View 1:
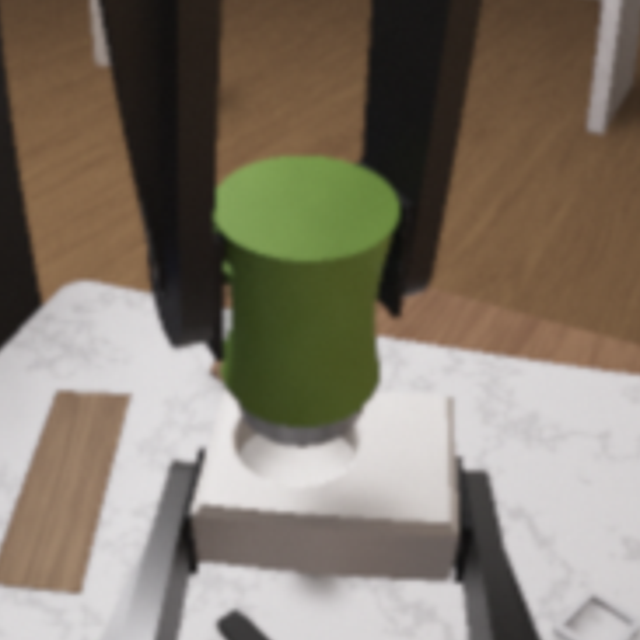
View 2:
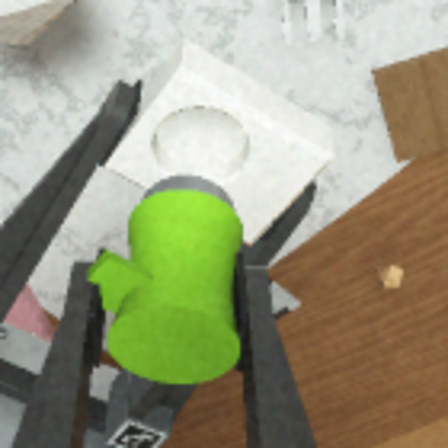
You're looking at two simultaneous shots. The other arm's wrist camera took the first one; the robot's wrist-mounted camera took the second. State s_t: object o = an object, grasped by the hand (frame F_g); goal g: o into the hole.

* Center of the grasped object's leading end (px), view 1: (300, 401)
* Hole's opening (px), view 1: (296, 437)
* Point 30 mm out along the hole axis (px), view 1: (295, 311)
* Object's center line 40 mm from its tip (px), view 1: (305, 208)
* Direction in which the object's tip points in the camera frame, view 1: [-0.05, 0.85, 0.52]
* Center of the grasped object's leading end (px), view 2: (187, 207)
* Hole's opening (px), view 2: (200, 148)
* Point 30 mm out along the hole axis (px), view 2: (194, 228)
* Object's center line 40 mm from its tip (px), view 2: (173, 344)
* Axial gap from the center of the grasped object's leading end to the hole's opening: 15.5 mm
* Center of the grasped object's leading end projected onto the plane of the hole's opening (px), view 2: (191, 168)
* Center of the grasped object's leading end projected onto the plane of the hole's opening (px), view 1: (301, 462)
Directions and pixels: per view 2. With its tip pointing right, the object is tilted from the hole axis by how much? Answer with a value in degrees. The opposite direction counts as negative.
1
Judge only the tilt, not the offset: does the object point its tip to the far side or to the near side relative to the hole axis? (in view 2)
Near side
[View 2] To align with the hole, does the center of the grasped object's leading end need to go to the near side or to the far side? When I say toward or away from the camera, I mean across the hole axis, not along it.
Near side
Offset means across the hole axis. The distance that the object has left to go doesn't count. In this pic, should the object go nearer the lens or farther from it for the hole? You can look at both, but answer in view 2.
Nearer
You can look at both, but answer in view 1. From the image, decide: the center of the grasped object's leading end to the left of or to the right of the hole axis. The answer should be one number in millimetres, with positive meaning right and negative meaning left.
0.8
